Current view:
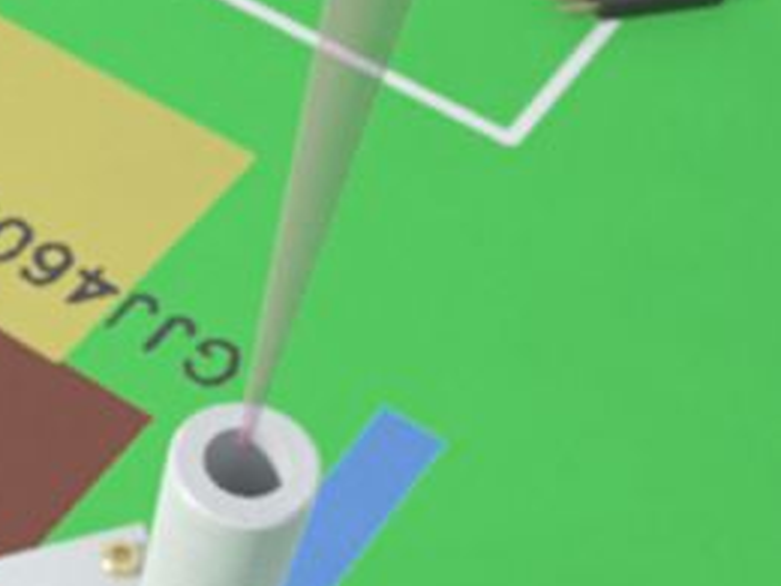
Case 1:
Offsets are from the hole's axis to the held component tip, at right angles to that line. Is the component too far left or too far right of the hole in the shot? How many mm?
Left, 0.7 mm
